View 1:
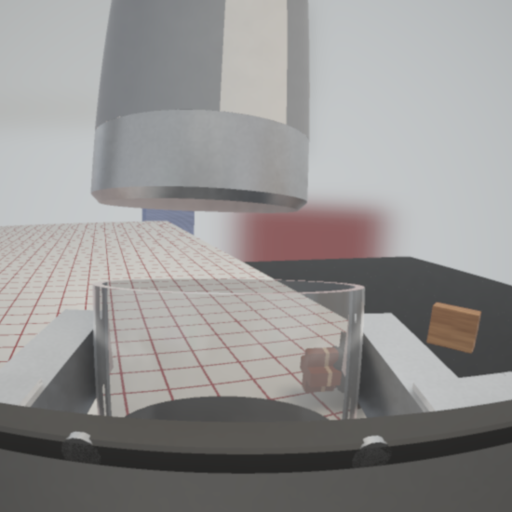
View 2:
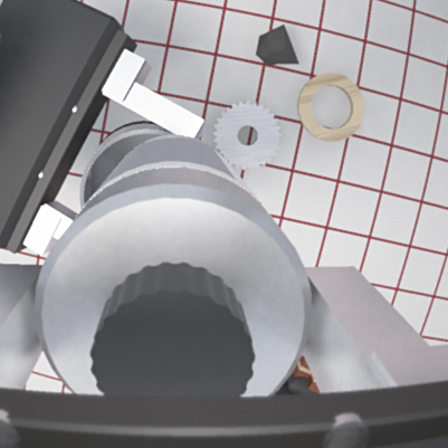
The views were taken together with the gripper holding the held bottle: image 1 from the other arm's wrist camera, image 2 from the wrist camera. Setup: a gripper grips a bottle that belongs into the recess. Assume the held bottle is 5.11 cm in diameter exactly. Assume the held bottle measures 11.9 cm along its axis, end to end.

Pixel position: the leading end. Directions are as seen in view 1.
(198, 206)

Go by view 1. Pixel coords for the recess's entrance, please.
(228, 283)

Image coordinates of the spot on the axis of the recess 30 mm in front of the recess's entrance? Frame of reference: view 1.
(230, 149)

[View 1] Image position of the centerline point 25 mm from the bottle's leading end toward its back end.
(203, 105)

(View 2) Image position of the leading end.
(174, 199)

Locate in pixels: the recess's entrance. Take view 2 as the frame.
(147, 197)

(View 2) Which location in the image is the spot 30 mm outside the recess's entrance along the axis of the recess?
(149, 215)

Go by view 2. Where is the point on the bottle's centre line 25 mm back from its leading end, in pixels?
(174, 215)

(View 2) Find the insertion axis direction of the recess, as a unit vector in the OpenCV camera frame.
[-0.04, -0.25, 0.97]

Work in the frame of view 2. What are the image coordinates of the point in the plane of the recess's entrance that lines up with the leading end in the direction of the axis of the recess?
(170, 190)

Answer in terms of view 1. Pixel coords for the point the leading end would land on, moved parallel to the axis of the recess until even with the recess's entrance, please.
(197, 281)

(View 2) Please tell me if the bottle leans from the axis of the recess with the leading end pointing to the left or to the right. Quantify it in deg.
5° right

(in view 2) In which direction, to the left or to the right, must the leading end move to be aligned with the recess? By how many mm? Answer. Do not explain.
10 mm left

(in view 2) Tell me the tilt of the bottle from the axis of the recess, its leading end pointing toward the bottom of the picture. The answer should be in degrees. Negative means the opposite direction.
1

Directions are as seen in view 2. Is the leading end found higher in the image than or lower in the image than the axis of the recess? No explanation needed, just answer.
Higher

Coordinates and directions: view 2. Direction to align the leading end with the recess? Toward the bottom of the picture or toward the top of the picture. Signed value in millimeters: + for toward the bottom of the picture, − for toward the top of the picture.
3
